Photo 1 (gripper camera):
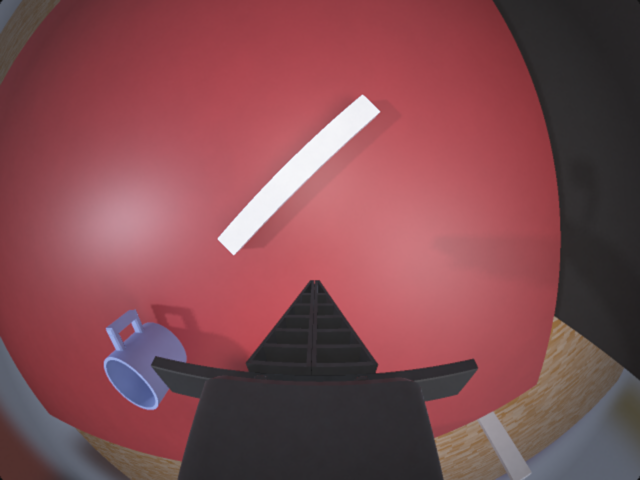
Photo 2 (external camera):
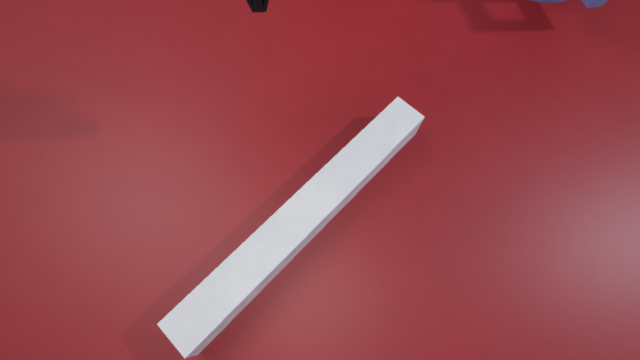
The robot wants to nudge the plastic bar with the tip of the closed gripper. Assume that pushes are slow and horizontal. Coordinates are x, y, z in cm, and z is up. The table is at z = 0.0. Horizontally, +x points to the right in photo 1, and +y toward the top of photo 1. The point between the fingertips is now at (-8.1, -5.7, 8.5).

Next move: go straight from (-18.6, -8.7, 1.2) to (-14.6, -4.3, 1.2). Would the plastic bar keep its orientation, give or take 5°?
Yes.
